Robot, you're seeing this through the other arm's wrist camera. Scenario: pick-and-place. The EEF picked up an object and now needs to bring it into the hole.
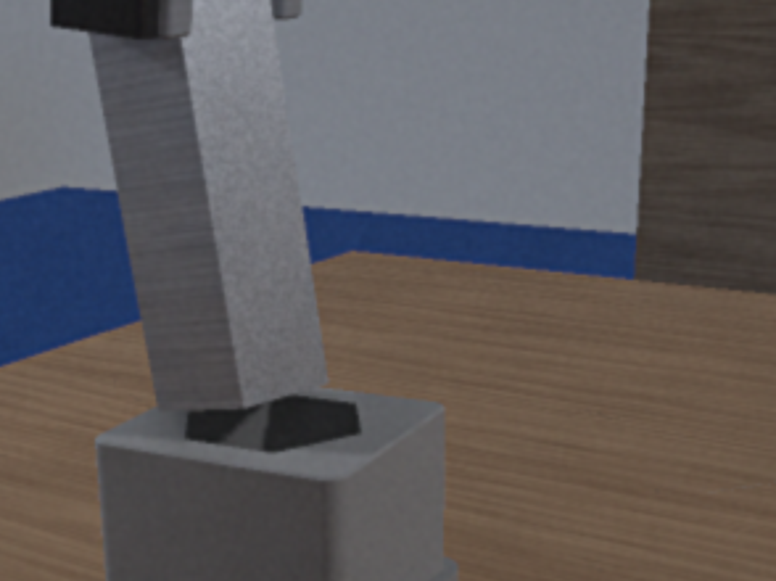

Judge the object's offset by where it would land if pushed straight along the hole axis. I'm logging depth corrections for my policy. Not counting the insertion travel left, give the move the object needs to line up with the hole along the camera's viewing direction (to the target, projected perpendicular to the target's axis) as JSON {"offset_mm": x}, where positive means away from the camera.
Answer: {"offset_mm": -2.7}

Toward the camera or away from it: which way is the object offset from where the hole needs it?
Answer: Away

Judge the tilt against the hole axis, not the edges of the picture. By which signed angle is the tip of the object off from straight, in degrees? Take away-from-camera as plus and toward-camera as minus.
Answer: -5°

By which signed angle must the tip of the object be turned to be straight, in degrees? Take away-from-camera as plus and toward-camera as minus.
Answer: +5°

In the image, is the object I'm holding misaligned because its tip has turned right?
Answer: Yes

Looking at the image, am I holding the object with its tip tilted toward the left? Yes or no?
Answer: No

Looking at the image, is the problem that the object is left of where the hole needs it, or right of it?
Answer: It's left of it.

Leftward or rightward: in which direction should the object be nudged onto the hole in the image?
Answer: Rightward

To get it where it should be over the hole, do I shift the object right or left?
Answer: right
